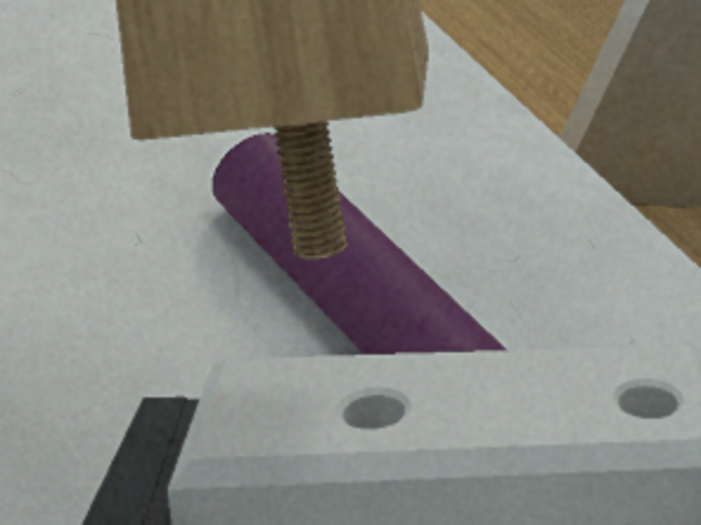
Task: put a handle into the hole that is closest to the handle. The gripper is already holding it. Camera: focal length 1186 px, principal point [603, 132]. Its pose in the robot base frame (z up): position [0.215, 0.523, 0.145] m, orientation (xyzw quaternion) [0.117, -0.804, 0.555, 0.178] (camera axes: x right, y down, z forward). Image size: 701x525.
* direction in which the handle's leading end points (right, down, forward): [0.08, 0.95, 0.30]

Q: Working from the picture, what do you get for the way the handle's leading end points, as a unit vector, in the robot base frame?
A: [-0.48, 0.06, -0.87]
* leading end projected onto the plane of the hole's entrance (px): [330, 419]
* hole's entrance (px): [373, 407]

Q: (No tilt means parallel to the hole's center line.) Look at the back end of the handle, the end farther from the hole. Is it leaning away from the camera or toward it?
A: Away
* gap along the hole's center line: 0.0227 m
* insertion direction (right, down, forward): [-0.03, 0.93, 0.36]
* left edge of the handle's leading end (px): [294, 253]

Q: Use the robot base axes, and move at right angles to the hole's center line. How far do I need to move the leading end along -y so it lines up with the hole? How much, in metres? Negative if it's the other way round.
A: 0.0028

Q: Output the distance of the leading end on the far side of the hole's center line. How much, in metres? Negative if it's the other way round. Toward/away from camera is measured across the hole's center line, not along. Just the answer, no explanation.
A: -0.0017

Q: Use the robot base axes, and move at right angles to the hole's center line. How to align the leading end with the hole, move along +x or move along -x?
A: -x

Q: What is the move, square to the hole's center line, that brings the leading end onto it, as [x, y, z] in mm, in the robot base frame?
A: [-4.3, -2.8, 1.8]
